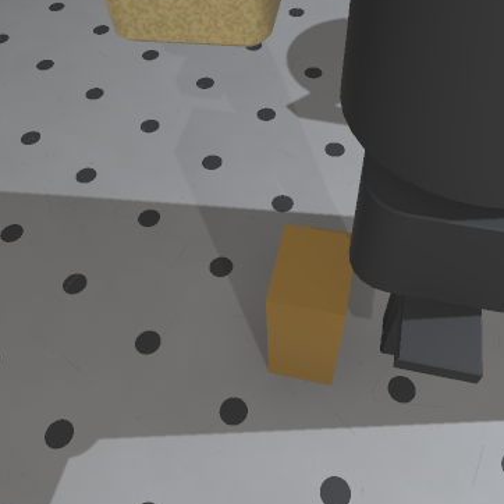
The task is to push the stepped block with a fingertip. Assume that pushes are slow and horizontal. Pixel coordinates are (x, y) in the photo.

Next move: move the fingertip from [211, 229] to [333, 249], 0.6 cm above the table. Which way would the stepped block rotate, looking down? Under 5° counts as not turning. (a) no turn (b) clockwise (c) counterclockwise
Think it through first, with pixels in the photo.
In the photo, it goes mostly right.
The center of mass is at [311, 302]. Projected to the push's height, it's at [309, 327].
The push's line passes above the center of mass.
Pushing right, above the center of mass, turns it clockwise.
Answer: b
